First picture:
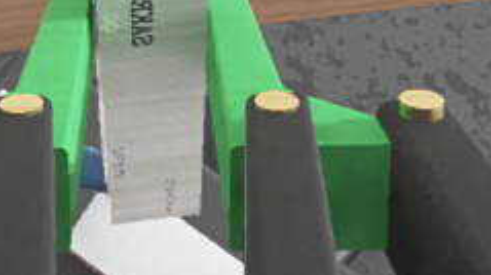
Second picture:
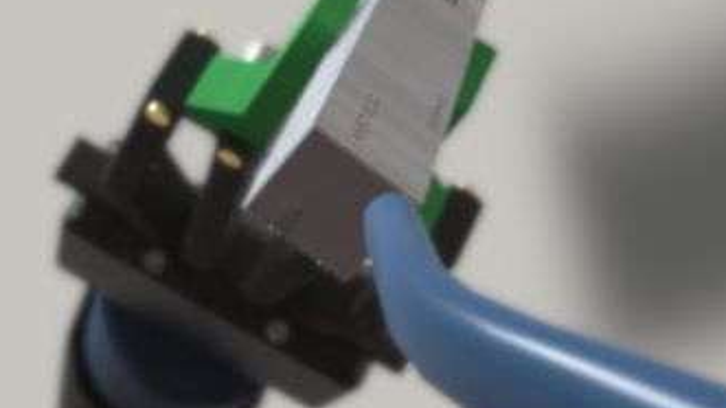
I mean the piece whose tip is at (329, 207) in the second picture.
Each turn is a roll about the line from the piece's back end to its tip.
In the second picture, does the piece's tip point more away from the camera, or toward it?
toward
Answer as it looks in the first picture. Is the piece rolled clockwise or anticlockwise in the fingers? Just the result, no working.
anticlockwise
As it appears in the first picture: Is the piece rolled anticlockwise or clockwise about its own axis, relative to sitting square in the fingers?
anticlockwise
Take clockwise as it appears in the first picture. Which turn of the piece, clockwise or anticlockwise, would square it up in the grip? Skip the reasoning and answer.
clockwise
